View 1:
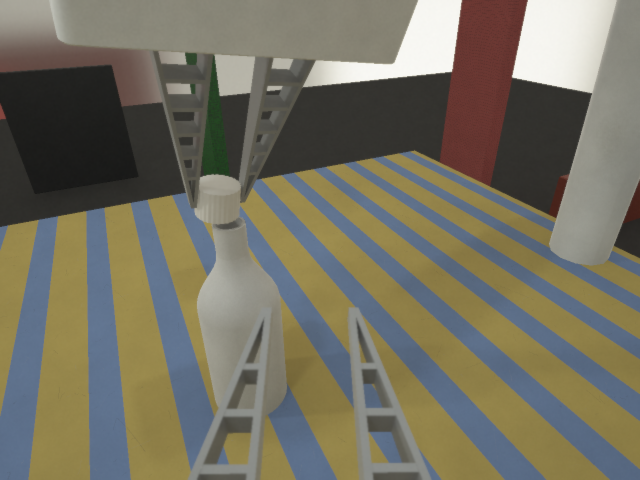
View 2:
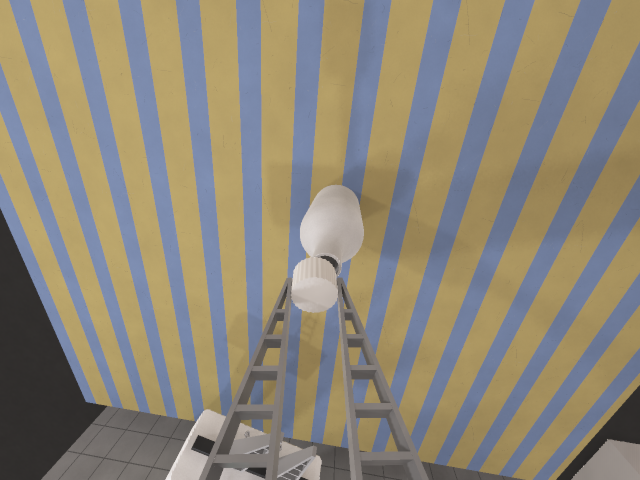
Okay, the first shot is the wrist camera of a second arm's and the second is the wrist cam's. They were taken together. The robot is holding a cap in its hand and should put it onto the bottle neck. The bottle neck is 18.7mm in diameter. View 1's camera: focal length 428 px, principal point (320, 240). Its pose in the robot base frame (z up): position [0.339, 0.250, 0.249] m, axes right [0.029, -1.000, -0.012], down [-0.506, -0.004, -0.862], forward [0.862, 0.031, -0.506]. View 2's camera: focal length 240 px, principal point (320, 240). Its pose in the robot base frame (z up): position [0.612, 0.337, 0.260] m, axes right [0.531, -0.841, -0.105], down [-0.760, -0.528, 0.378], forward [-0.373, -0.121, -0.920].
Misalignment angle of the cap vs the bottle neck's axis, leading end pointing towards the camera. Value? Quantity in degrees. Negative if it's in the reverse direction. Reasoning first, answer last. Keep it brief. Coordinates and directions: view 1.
If it were straight, the cap would be seen about 64° from end-on
It's seen about 59° from end-on
Its back end leans 64 - 59 = 5° towards the camera, so its leading end points away from the camera
Answer: -5
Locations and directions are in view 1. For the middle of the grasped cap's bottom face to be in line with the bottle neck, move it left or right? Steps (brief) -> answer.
Leading end at (217, 212), bottle neck at (228, 222)
Gap along the axis ≈ 8.0 mm
Pushed straight on, it lands at (219, 225)
Its miss has a component of 9.7 px left
Scale that way ≈ 1.84 px/mm
Offset = 9.7 / 1.84 = 5.3 mm
Answer: Right
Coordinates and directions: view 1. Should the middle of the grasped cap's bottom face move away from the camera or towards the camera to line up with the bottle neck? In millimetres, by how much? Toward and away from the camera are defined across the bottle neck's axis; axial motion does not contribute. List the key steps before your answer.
View 1: leading end at (217, 212), bottle neck at (228, 222)
View 2: leading end at (314, 274), bottle neck at (325, 267)
Let g be the gap along the axis, d the offset away from view 1's camera, and s the offset to the right in view 1
s ≈ -5.3 mm
In view 1 it looks 6.2 mm out along the axis: 0.89 g + 0.46 d + 0.01 s = 6.2
In view 2 it looks 4.9 mm out along the axis: 0.49 g - 0.86 d + 0.12 s = 4.9
Solving: g = 8.0 mm, d = -1.9 mm
Answer: Away, 1.9 mm
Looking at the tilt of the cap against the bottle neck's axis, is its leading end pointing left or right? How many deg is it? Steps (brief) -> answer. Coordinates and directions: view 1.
Leading end at (217, 212)
10 mm back along its center line: (217, 196)
If it were straight, that would be at (214, 195)
The difference has a component of 3.0 px right
At about 1.93 px/mm, that's 3.0 / 1.93 = 1.6 mm
Its back end leans asin(1.6 / 10) = 9° that way, so its leading end points left
Answer: Left, 9°
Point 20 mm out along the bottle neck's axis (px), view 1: (224, 189)
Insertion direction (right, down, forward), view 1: [0.01, 0.86, 0.51]
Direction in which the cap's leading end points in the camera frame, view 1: [-0.16, 0.82, 0.54]
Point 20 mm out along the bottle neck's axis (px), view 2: (322, 286)
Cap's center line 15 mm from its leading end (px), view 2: (314, 292)
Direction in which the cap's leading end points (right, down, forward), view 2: [-0.02, -0.50, 0.87]
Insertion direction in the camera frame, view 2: [0.11, -0.38, 0.92]
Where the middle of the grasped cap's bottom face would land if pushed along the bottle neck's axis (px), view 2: (316, 267)
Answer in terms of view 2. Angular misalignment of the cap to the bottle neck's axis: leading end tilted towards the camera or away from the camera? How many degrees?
Towards, 6°
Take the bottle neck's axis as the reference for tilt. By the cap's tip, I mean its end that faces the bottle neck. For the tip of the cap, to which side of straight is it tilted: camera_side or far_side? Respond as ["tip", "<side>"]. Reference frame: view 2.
["tip", "camera_side"]
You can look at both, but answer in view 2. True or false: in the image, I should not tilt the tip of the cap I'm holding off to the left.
True
